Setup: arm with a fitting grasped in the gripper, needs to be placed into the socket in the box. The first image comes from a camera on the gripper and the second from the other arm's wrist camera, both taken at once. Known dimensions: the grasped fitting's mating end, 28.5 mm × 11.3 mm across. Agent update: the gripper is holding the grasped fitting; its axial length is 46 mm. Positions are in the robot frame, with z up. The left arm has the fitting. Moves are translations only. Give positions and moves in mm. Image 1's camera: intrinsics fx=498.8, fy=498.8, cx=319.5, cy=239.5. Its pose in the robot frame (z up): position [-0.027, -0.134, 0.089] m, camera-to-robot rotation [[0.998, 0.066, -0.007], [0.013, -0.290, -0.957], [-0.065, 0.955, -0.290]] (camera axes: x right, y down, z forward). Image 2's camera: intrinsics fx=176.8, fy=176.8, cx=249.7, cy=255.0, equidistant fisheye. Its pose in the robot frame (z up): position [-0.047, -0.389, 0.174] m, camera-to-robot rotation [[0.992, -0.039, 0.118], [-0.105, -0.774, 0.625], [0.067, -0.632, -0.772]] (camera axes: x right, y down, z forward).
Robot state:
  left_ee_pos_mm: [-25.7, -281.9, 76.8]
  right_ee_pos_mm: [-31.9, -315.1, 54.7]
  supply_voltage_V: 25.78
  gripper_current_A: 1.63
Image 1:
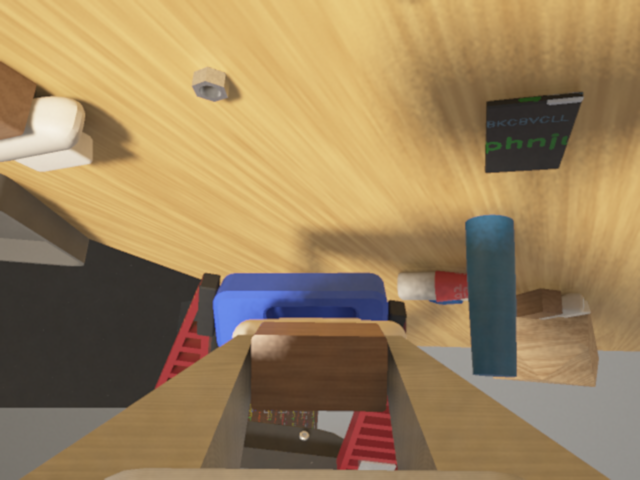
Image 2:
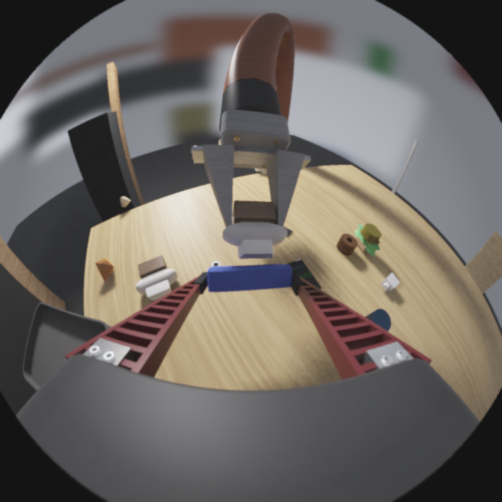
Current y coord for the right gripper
-315.1 mm
